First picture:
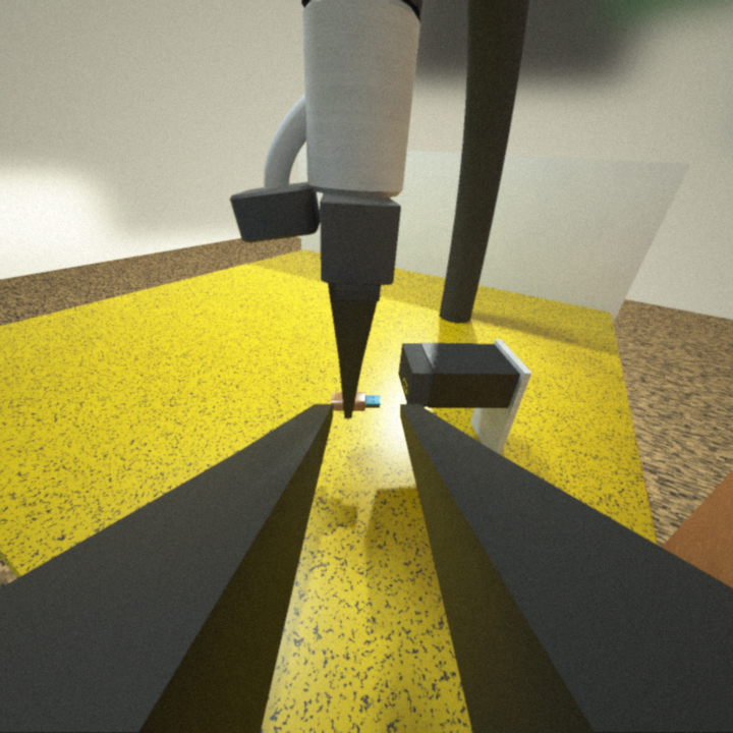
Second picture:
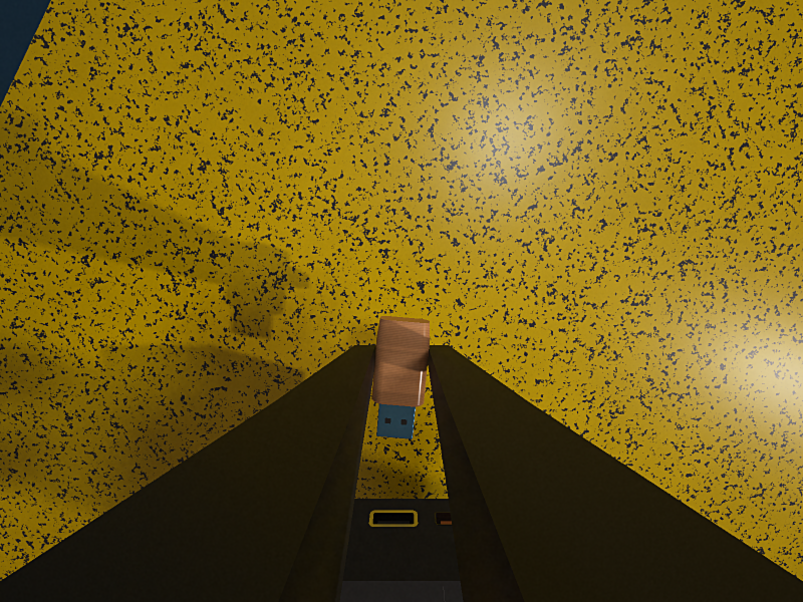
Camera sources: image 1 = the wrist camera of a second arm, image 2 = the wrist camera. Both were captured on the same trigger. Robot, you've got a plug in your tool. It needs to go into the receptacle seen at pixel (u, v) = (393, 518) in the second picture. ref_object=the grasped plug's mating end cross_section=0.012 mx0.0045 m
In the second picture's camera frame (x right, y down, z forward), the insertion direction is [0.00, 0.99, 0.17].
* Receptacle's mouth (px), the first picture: (405, 385)
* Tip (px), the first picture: (380, 401)
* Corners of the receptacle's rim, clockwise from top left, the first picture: (404, 378), (407, 387), (406, 392), (403, 383)
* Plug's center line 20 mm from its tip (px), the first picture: (355, 401)
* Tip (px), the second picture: (394, 435)
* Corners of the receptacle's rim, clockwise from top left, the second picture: (373, 512), (413, 512), (414, 524), (372, 524)
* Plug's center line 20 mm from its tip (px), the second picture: (399, 377)
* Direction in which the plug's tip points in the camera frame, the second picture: [-0.09, 0.99, 0.10]
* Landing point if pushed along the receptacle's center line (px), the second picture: (394, 485)
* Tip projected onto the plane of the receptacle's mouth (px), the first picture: (403, 401)
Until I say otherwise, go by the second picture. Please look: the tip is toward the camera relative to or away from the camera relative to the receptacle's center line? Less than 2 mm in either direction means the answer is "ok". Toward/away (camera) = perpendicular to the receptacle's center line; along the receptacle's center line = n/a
Away
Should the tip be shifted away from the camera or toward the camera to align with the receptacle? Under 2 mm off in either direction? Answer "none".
Toward
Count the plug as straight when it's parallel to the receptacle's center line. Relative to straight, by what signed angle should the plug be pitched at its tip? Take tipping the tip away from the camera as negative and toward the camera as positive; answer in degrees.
-4°
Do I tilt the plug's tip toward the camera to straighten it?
No.
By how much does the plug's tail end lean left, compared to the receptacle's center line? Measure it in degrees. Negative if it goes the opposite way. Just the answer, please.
-5
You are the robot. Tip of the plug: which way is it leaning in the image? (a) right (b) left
b
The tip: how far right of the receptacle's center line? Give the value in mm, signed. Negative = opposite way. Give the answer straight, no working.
0.4
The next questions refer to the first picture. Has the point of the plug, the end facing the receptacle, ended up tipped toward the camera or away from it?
Toward the camera
